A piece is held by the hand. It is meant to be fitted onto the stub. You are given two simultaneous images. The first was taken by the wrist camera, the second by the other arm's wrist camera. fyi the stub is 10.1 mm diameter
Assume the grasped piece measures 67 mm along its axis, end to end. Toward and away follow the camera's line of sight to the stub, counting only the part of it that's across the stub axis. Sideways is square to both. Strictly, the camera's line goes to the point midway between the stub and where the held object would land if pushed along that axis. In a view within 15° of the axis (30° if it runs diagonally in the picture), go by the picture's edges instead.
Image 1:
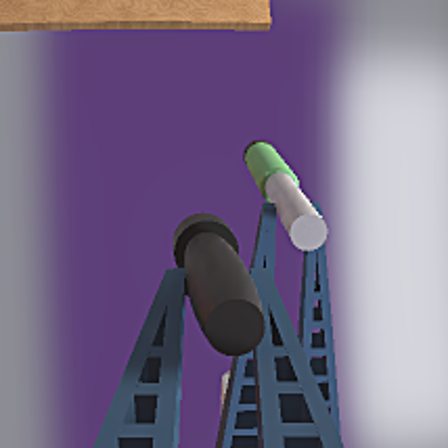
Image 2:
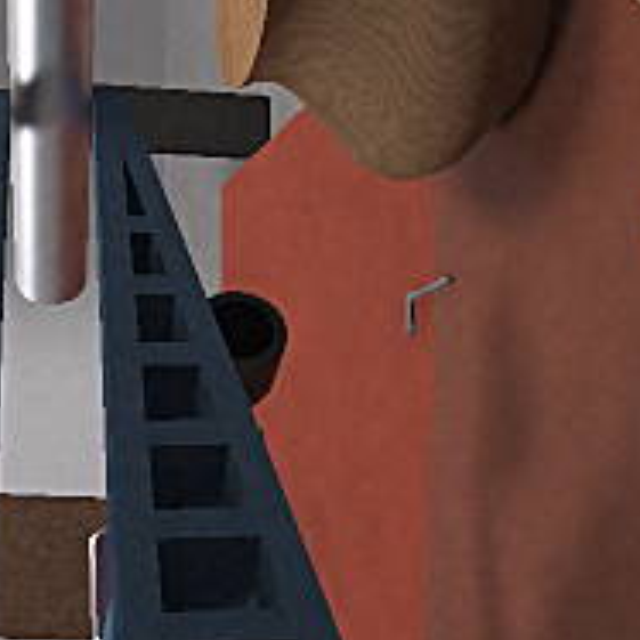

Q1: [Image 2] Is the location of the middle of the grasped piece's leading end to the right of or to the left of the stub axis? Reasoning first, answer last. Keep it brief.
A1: Leading end at (239,329), stub at (51,277)
Gap along the axis ≈ 14.0 mm
Pushed straight on, it lands at (250,268)
Its miss has a component of 197.7 px right
Scale that way ≈ 7.04 px/mm
Offset = 197.7 / 7.04 = 28.1 mm
Answer: Right
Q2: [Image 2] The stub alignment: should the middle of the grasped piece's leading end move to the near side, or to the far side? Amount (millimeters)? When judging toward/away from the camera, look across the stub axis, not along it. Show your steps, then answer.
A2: Image 2: leading end at (239,329), stub at (51,277)
Image 1: leading end at (202,242), stub at (308,232)
Let g be the gap along the axis, d the offset away from image 2's camera, and s the offset to the right in image 2
s ≈ 28.1 mm
In image 2 it looks 8.1 mm out along the axis: 0.66 g - 0.75 d + 0.09 s = 8.1
In image 1 it looks -11.7 mm out along the axis: 0.3 g - 0.86 d - 0.42 s = -11.7
Solving: g = 13.8 mm, d = 4.7 mm
Answer: Near side, 4.7 mm
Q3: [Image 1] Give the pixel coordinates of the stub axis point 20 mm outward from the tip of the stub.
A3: (322,253)
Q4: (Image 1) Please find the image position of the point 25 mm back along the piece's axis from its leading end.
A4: (211,266)
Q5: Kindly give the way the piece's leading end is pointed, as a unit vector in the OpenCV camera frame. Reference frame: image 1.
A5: [-0.09, -0.20, 0.97]
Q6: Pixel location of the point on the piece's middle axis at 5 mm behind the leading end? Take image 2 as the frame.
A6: (234,347)
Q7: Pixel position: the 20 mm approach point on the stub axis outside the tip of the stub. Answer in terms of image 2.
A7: (51,362)
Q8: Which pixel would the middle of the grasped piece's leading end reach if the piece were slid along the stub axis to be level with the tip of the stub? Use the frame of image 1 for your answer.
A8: (201,228)
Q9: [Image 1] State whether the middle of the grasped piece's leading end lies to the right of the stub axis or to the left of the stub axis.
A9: Left
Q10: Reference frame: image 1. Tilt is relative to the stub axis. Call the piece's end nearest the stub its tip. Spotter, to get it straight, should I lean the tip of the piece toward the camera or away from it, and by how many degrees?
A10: Toward the camera, 2°
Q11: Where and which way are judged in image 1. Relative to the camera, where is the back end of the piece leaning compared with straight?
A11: Toward the camera
